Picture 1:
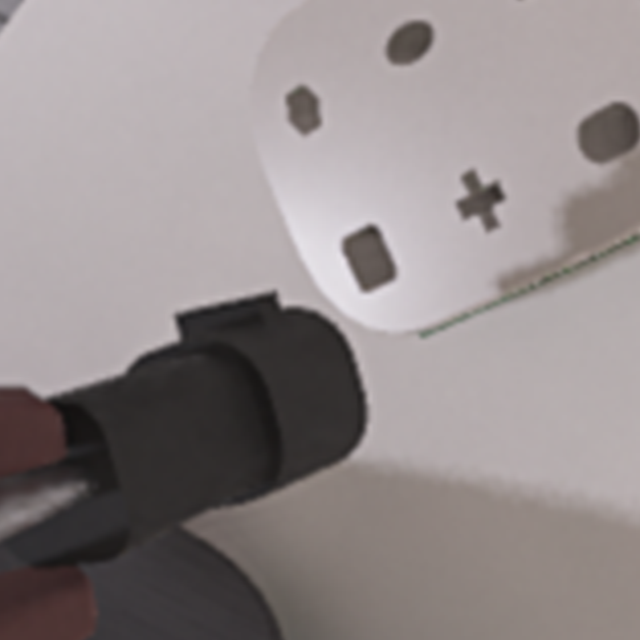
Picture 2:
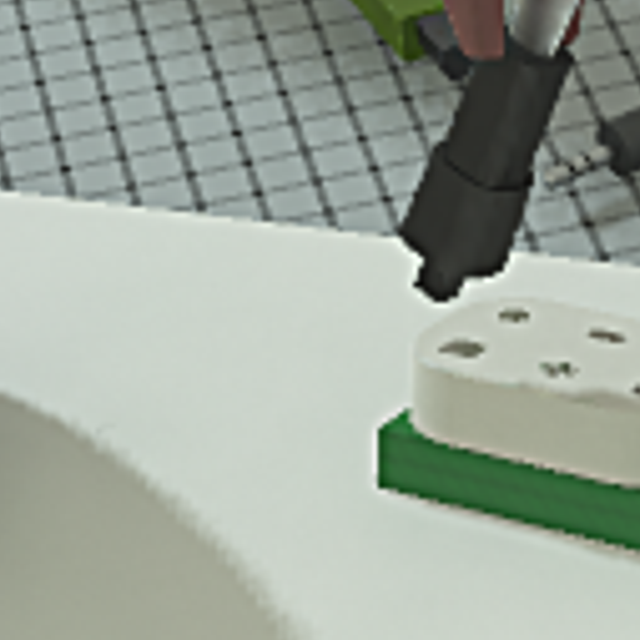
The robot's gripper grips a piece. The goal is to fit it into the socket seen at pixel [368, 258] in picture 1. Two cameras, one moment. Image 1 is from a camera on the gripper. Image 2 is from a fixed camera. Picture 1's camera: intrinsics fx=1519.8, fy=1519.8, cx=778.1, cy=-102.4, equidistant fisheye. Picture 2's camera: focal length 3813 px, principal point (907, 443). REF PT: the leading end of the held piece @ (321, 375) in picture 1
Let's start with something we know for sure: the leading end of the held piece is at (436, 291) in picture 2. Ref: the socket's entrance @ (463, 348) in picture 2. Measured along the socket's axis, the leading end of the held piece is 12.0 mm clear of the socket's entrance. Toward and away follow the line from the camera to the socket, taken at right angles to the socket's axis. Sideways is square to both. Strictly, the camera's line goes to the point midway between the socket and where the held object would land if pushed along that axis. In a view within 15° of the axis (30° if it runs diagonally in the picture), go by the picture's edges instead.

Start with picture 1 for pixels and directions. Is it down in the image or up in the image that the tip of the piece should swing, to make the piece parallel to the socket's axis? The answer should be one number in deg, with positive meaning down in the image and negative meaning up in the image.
-1

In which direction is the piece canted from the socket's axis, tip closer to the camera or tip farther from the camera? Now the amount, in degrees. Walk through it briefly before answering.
If it were straight, the piece would be seen about 48° from end-on
It's seen about 28° from end-on
Its tail end leans 48 - 28 = 20° closer to the camera, so its tip points farther from the camera
Final answer: 20° farther

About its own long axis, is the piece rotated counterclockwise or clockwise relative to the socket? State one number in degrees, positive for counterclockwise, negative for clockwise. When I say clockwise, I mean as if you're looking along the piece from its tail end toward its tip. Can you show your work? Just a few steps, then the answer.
Across its tip, its midline runs from (313, 346) to (330, 404)
Matched to the socket, that would run from (308, 347) to (334, 403)
So it's rolled about 11° clockwise
Final answer: -11

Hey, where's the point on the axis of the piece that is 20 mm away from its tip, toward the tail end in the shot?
(215, 419)

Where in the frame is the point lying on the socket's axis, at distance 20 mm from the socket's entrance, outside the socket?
(222, 310)

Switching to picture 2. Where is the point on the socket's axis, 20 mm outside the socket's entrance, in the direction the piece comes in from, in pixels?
(466, 223)

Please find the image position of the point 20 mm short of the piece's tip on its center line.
(478, 179)

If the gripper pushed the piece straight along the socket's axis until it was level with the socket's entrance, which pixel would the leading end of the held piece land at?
(434, 366)

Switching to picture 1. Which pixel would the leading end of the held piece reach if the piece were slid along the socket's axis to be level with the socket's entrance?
(404, 339)

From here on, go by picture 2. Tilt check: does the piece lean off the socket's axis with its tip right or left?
left

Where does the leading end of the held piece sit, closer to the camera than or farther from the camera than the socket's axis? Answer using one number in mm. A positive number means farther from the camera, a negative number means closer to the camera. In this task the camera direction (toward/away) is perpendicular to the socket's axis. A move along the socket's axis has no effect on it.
-7.4

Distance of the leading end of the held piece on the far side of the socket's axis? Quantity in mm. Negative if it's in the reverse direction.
-7.4

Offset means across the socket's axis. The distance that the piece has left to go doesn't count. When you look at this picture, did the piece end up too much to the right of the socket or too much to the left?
left

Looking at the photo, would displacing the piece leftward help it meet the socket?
No
